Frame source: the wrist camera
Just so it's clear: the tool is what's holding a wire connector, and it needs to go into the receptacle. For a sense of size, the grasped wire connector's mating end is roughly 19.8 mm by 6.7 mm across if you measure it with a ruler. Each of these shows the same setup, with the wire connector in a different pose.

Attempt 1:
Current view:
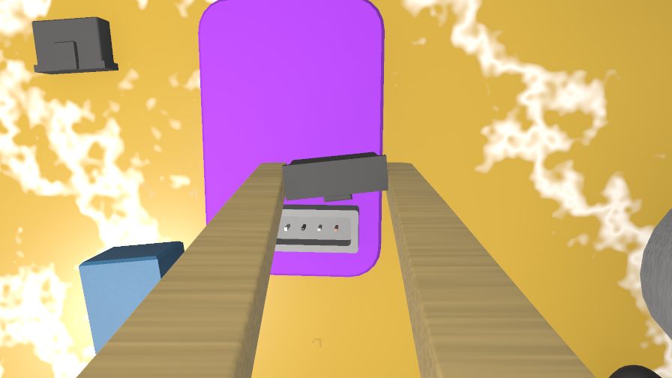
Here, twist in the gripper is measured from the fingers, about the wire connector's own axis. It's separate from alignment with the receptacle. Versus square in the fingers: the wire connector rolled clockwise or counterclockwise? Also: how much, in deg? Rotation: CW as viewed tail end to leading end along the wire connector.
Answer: Counterclockwise, 6 degrees
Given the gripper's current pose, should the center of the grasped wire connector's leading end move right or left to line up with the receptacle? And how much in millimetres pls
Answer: Left, 6.4 mm
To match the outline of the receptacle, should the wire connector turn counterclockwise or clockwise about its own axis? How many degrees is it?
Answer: Clockwise, 6 degrees
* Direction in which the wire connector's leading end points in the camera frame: [-0.02, -0.16, 0.99]

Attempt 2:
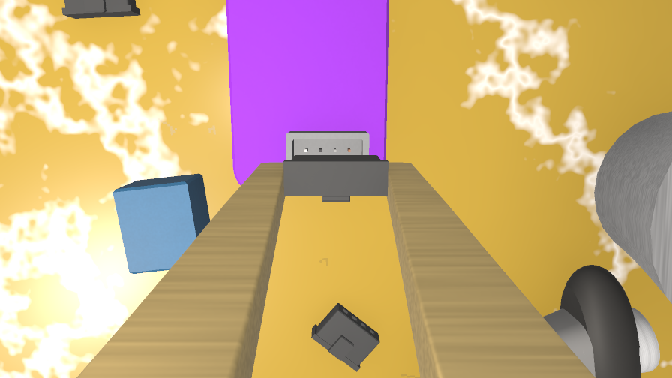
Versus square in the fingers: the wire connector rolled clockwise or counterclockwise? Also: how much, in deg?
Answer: 0 degrees
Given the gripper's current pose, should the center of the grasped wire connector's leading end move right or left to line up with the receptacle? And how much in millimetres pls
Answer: Left, 2.0 mm
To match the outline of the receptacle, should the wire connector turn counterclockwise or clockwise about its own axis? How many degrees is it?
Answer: 0 degrees
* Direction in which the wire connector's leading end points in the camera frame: [0.00, -0.19, 0.98]

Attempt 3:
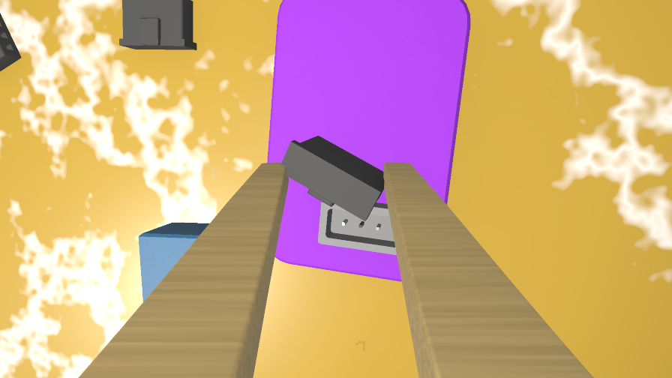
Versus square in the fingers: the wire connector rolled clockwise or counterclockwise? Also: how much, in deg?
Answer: Clockwise, 26 degrees
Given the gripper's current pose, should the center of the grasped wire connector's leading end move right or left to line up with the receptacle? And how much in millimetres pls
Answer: Right, 4.8 mm
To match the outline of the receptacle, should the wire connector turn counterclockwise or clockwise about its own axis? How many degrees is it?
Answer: Counterclockwise, 22 degrees
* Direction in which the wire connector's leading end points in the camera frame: [0.31, -0.25, 0.92]

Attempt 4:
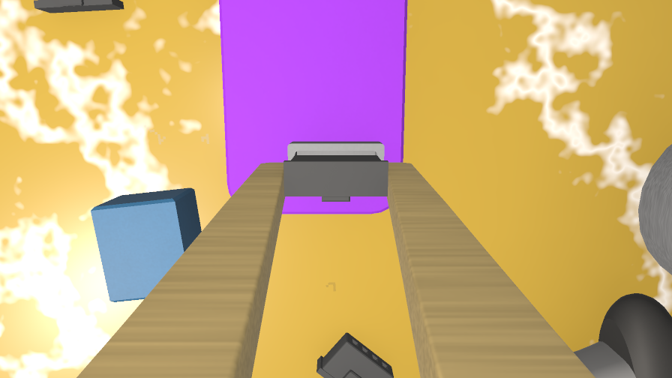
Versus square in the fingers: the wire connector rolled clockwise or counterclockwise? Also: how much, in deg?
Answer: 0 degrees
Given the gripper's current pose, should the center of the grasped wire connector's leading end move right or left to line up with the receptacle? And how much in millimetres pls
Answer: 0.0 mm
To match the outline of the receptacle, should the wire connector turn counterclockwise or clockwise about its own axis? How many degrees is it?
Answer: 0 degrees
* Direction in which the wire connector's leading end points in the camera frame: [0.00, -0.19, 0.98]

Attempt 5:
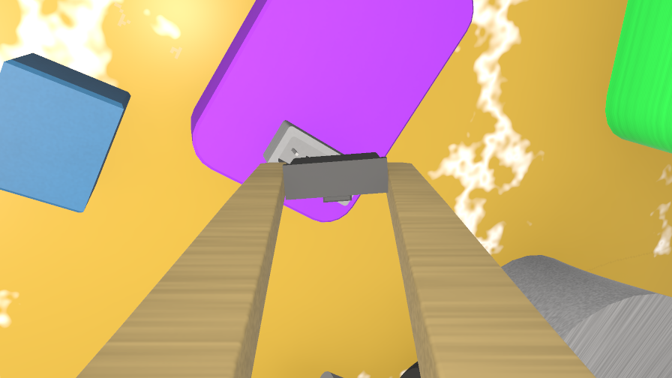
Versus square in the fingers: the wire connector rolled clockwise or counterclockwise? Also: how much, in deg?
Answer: Counterclockwise, 4 degrees
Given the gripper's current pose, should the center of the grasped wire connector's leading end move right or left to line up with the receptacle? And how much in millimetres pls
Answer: Left, 2.6 mm
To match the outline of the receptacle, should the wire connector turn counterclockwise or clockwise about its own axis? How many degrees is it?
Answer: Clockwise, 37 degrees
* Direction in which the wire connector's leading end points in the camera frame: [0.00, -0.19, 0.98]
